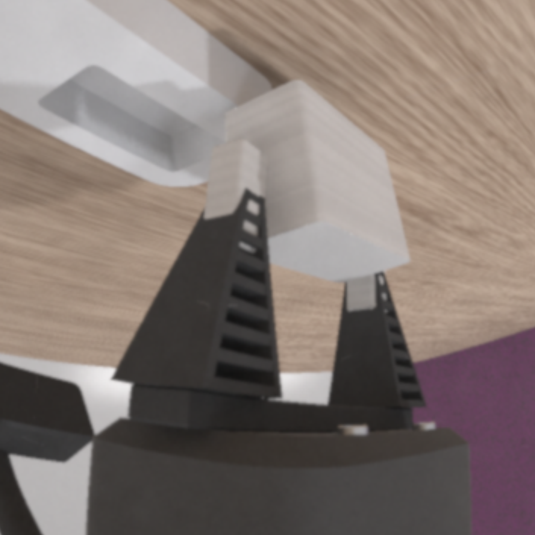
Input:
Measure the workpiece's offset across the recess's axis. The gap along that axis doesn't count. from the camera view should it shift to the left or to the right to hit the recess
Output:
to the left
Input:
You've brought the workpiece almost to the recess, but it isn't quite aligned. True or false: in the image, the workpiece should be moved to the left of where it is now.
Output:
True
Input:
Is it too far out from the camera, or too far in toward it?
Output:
Too far out from the camera, 5.3 mm.
